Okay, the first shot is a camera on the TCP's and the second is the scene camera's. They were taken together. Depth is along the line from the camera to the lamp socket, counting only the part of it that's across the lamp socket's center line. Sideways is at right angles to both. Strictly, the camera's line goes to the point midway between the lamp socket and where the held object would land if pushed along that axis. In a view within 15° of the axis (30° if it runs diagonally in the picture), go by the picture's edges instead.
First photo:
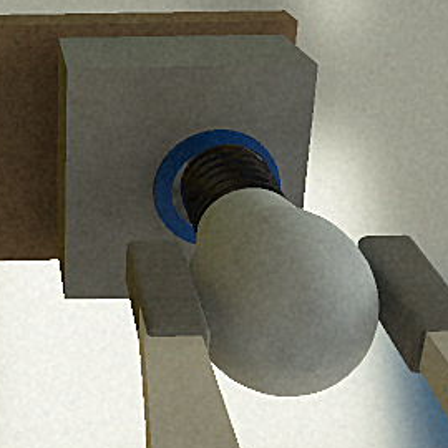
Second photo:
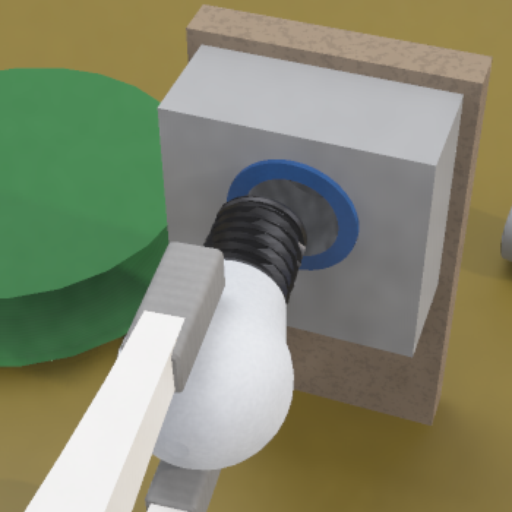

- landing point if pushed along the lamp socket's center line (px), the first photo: (218, 172)
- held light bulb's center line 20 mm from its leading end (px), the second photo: (230, 310)
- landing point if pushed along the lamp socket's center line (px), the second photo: (270, 214)
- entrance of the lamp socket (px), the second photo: (290, 218)
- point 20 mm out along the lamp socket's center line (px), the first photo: (246, 241)
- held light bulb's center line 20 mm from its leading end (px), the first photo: (252, 242)
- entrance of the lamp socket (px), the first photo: (217, 190)
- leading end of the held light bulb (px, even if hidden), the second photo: (262, 229)
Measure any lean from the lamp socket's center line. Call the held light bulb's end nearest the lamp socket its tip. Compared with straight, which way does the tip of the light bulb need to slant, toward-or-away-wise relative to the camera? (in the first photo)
Away from the camera
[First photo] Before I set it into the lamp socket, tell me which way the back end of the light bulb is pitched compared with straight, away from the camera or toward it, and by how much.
Away from the camera by 4°
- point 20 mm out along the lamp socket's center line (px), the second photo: (252, 295)
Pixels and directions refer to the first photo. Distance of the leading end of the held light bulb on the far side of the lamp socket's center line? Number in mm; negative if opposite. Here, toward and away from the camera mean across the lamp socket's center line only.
-3.3
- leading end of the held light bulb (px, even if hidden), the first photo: (223, 181)
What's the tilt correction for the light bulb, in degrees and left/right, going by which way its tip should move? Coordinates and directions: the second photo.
5° right
